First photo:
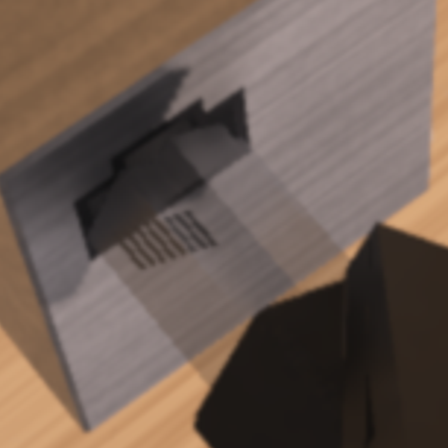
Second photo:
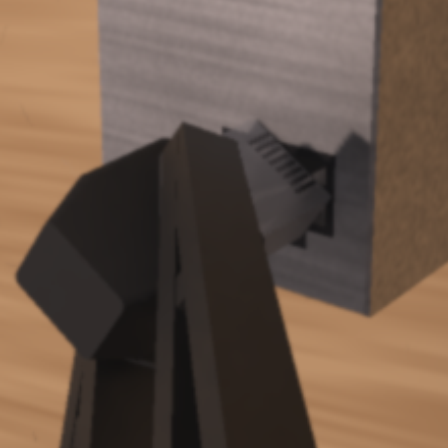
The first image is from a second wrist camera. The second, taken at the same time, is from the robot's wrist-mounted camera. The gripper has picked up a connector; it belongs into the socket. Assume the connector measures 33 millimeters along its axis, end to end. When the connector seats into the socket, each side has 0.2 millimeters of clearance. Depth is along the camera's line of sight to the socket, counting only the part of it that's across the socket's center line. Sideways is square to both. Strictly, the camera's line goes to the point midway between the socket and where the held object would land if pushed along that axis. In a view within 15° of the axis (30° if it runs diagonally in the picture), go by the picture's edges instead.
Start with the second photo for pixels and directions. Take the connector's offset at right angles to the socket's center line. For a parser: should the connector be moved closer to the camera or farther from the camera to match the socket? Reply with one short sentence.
It should be moved farther from the camera.

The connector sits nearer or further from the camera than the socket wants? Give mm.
Nearer, 1 mm.

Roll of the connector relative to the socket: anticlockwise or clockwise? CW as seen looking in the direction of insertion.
clockwise

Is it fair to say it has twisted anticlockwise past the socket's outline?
No
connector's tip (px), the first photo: (163,184)
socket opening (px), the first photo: (165,175)
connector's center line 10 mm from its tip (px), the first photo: (250,286)
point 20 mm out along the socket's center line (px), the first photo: (344,384)
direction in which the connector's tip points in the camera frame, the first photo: [-0.62, -0.70, 0.36]
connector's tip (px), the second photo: (279,176)
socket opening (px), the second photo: (276,181)
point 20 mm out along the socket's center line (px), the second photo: (158,245)
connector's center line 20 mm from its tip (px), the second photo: (160,241)
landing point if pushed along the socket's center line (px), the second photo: (279,176)
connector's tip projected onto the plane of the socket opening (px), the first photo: (162,182)

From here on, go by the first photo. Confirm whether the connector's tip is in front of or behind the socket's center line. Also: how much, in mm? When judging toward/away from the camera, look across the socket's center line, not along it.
1 mm behind
